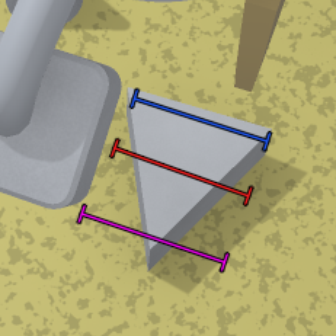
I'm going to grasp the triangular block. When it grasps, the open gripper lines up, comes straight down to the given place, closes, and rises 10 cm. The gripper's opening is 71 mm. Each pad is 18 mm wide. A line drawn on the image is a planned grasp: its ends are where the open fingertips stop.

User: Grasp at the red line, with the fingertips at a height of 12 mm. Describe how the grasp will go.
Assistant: It's held firmly, and lifts cleanly.
